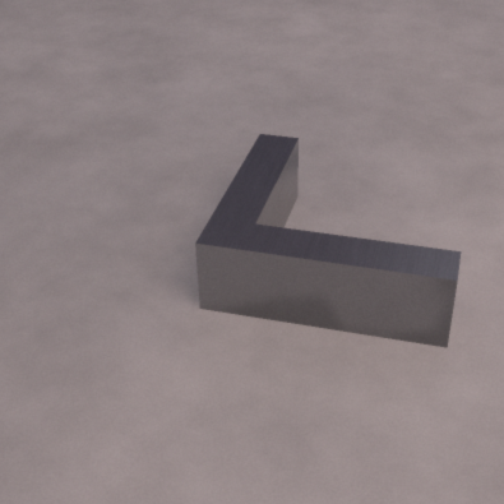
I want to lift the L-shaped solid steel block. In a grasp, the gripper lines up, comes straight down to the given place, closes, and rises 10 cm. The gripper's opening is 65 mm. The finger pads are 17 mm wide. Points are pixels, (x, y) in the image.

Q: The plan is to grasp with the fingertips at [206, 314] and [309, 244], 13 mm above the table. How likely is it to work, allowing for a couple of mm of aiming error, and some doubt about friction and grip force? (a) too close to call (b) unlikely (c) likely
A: a
